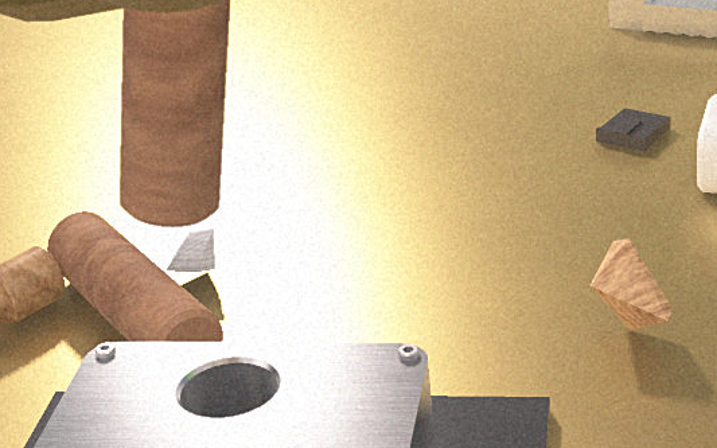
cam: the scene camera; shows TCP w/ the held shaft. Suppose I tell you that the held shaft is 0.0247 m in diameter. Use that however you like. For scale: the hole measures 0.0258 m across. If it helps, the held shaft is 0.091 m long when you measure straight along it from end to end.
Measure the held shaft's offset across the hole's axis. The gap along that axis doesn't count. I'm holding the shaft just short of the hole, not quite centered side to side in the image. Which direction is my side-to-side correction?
Rightward.

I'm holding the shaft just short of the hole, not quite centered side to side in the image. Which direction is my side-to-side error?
Leftward.

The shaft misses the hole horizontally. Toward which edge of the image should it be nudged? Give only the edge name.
right

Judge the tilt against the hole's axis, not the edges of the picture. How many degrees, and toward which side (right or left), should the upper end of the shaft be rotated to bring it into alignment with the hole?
11° to the left
